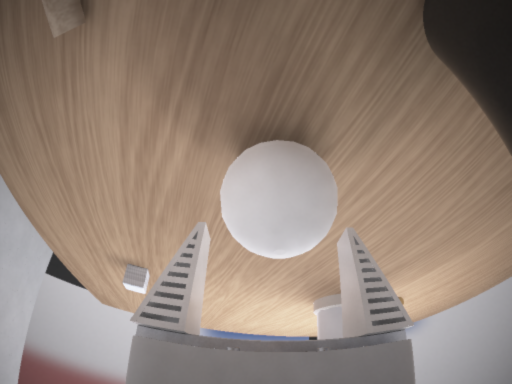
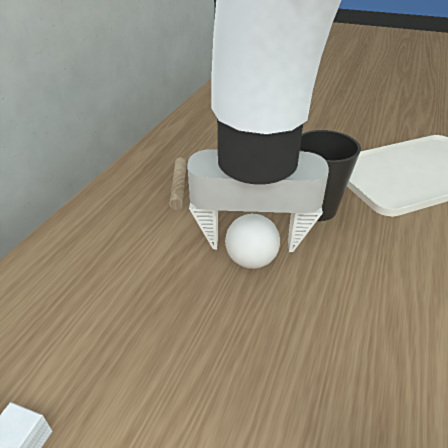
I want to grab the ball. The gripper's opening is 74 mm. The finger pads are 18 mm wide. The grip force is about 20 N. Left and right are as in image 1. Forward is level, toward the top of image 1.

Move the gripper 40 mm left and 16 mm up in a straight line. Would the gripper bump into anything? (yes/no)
yes
